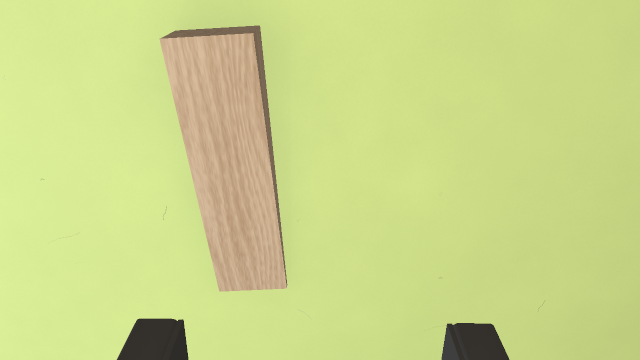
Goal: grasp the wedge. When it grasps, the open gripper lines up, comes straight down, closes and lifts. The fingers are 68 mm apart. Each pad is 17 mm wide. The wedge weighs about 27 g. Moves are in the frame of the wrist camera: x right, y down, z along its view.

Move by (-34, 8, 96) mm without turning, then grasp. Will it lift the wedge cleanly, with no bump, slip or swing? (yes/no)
no
